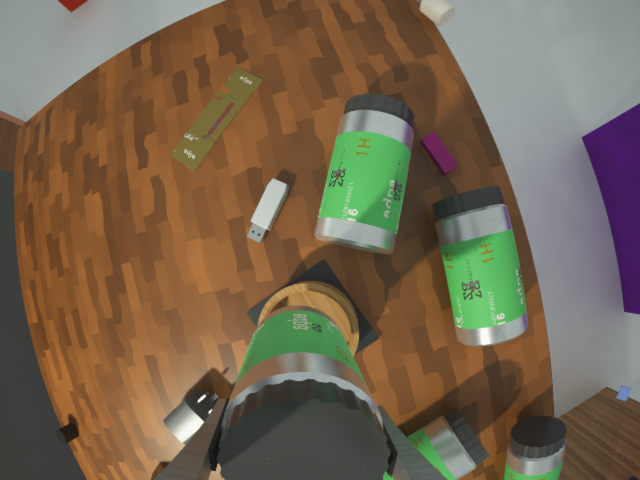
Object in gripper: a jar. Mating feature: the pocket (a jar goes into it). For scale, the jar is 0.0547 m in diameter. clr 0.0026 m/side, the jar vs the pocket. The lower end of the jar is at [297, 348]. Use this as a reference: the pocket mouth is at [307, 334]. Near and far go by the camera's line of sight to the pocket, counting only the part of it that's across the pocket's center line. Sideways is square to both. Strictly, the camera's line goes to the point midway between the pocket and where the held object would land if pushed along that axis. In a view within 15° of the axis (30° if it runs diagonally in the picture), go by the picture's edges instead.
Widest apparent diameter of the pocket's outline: 87 px
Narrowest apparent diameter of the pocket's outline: 82 px
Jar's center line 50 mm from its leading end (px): [299, 389]
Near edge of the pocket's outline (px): [328, 297]
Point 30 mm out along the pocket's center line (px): [300, 345]
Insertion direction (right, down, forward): [0.09, 0.07, 0.99]
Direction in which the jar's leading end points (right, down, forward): [-0.08, -0.03, 1.00]

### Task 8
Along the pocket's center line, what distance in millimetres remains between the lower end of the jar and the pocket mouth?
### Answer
Can't tell exactly at this size: roughly 21 to 44 mm. A closer look would help.
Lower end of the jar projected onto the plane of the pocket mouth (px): [305, 336]

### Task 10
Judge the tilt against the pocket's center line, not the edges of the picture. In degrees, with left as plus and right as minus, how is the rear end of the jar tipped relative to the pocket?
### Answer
-12°

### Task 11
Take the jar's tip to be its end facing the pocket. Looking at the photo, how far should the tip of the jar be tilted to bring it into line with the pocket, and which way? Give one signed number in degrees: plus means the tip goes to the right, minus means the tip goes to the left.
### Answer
12°

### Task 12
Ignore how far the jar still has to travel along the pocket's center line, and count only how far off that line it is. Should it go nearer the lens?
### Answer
Yes

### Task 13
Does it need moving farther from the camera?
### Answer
No.
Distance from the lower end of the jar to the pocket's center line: 1.9 mm
